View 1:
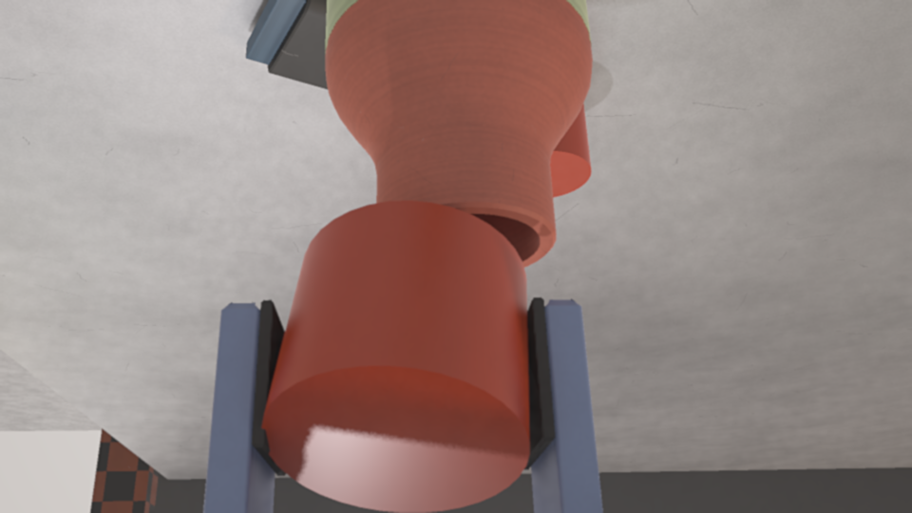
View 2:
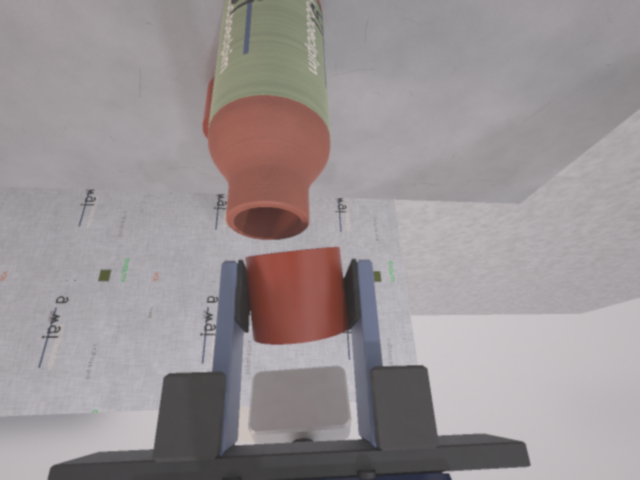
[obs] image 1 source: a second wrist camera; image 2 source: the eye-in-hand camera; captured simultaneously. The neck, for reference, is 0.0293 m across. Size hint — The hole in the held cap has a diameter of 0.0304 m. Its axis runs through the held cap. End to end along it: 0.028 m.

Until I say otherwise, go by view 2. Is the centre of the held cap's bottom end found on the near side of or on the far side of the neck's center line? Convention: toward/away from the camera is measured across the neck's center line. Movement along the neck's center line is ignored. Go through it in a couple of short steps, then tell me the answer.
View 2: leading end at [292, 251], neck at [268, 223]
View 1: leading end at [414, 283], neck at [466, 246]
Let g be the gap along the axis, d the offset away from view 2's camera, and s the offset to the right in view 2
s ≈ 8.9 mm
In view 2 it looks 9.8 mm out along the axis: 0.89 g + 0.45 d - 0.02 s = 9.8
In view 1 it looks 5.3 mm out along the axis: 0.91 g - 0.41 d - 0.06 s = 5.3
Solving: g = 8.7 mm, d = 5.0 mm
=> far side

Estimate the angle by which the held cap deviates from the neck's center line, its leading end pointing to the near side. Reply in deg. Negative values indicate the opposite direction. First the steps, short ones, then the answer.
If it were straight, the held cap would be seen about 68° from end-on
It's seen about 89° from end-on
Its rear end leans 89 - 68 = 21° to the far side, so its leading end points to the near side
=> 21

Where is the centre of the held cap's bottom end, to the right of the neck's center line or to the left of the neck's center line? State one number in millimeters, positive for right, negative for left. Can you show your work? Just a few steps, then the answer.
Leading end at [292, 251], neck at [268, 223]
Gap along the axis ≈ 8.6 mm
Pushed straight on, it lands at [292, 230]
Its miss has a component of 24.7 px right
Scale that way ≈ 2.79 px/mm
Offset = 24.7 / 2.79 = 8.9 mm
=> 8.9

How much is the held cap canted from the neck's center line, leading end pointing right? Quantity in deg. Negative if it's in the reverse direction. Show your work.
Leading end at [292, 251]
20 mm back along its center line: [298, 307]
If it were straight, that would be at [293, 307]
The difference has a component of 6.9 px right
At about 2.9 px/mm, that's 6.9 / 2.9 = 2.4 mm
Its rear end leans asin(2.4 / 20) = 7° that way, so its leading end points left
=> -7
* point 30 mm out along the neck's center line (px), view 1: [474, 431]
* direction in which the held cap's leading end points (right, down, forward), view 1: [0.05, -0.71, 0.71]
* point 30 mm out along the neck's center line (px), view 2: [265, 308]
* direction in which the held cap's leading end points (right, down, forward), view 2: [-0.11, -0.99, 0.05]
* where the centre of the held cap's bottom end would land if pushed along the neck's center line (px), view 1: [413, 232]
